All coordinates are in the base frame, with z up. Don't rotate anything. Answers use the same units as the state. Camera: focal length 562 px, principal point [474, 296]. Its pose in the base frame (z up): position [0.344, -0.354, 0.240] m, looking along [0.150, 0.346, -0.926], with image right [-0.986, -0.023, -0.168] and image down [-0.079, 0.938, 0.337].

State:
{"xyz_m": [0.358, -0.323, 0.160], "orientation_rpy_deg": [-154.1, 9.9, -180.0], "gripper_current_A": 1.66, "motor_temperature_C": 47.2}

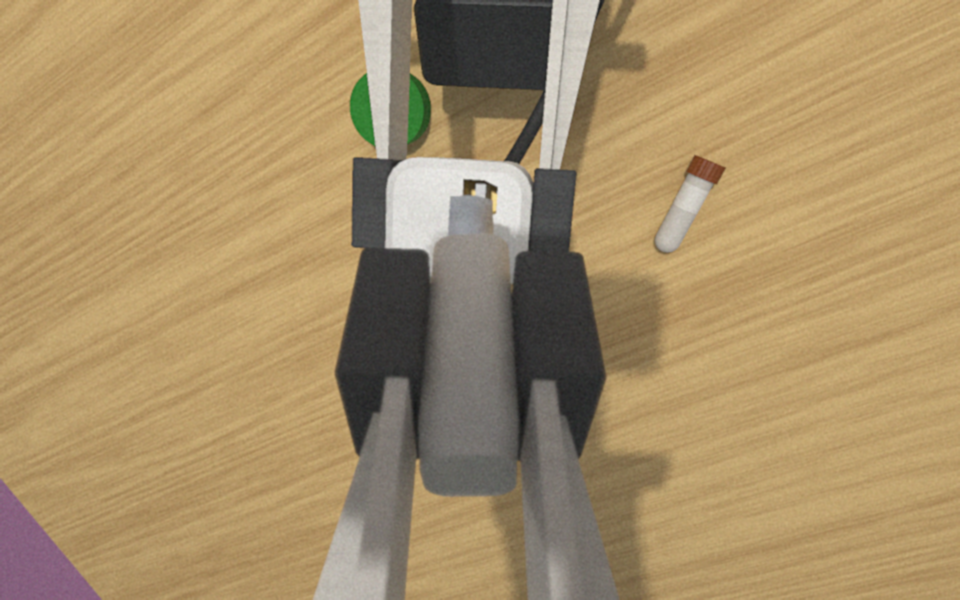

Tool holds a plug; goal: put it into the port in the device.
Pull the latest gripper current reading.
1.66 A

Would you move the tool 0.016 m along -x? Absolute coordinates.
[0.342, -0.323, 0.160]
